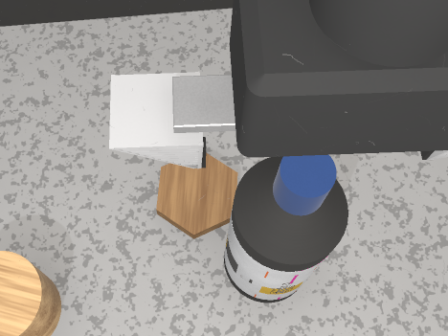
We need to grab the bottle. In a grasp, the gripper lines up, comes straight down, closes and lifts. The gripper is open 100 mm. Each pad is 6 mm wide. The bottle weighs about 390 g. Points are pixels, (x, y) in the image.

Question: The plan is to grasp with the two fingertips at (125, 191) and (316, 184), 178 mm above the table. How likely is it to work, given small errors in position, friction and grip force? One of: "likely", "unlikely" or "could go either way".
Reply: unlikely
